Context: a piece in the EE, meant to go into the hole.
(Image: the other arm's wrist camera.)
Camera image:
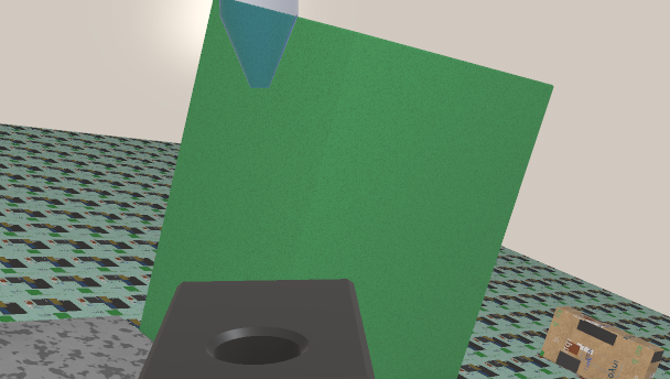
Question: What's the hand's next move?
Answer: Swing the piece's back end 2.1 degrees toward the camera, pivoting on its leading end. Shift the piece 1.1 mm left and 15.9 mm toward the camera. Then guide it straight in.
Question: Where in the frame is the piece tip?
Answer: (259,87)
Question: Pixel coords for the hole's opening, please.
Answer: (257,344)
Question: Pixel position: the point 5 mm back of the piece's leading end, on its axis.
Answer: (259,43)
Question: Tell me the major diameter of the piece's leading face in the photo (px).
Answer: 19 px
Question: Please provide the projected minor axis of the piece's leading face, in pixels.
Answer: 1 px
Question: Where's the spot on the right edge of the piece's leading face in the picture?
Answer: (269,87)
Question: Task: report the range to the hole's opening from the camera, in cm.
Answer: 9.4 cm
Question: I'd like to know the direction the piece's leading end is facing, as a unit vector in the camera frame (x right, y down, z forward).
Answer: [0.01, 0.97, 0.24]
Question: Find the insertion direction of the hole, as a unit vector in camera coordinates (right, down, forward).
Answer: [0.02, 0.96, 0.27]
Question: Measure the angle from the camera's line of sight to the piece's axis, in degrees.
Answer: 87.5 degrees
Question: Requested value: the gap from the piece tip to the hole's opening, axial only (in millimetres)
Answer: 25.8 mm
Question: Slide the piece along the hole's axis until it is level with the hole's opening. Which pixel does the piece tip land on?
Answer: (265,297)
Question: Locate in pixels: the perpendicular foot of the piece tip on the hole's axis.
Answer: (249,100)
